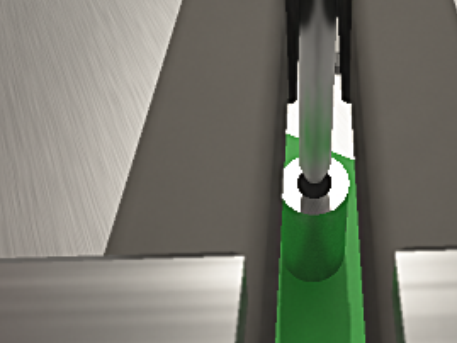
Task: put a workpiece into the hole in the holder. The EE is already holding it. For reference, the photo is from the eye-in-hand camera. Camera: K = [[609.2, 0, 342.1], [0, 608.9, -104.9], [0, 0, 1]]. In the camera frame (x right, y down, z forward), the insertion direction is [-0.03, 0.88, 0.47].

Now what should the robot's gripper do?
It's lined up and straight, so slide it straight in.
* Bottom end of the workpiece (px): (314, 175)
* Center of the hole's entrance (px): (314, 182)
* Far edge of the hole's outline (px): (314, 167)
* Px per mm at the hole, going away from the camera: 4.1
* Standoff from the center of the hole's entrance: 2.2 mm
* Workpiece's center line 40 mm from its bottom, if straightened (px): (317, 30)
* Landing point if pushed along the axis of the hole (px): (314, 182)
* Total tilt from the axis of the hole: 0°
